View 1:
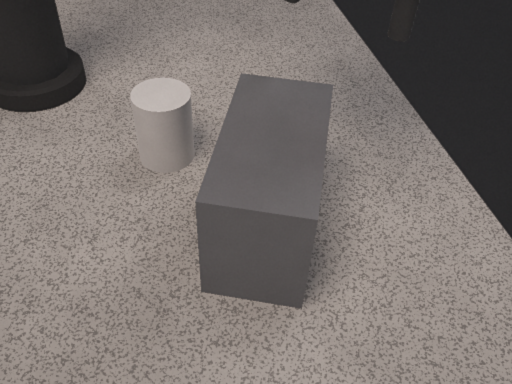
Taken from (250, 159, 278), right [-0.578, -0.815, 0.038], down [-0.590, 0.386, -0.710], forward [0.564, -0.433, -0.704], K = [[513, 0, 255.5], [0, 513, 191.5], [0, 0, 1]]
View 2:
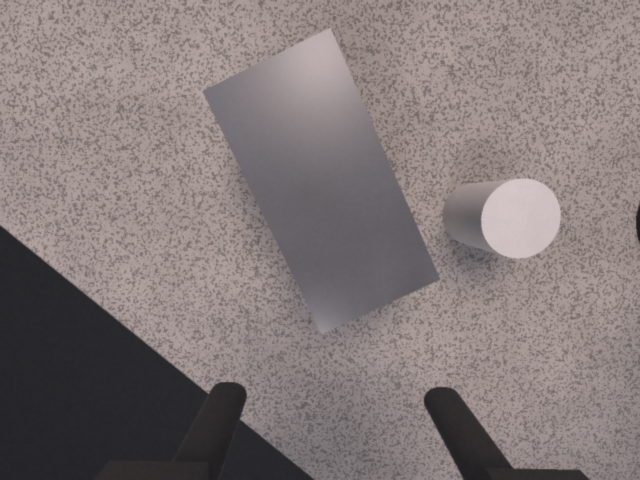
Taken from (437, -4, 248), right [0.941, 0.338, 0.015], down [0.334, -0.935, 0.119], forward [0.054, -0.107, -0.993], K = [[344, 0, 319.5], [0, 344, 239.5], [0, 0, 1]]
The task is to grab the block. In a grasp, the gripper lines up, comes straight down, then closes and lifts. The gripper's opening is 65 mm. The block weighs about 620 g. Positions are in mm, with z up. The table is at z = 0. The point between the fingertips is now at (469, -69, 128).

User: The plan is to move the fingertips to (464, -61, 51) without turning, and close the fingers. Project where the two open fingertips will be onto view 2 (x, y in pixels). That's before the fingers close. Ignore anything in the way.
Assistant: (270, 304) and (380, 307)

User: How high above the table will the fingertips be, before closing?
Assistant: 51 mm

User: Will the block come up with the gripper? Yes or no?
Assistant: No

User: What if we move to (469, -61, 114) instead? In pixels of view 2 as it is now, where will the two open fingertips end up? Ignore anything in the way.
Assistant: (261, 355) and (419, 359)

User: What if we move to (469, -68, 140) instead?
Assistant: (242, 409) and (434, 414)

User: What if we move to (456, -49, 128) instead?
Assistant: (233, 332) and (412, 337)
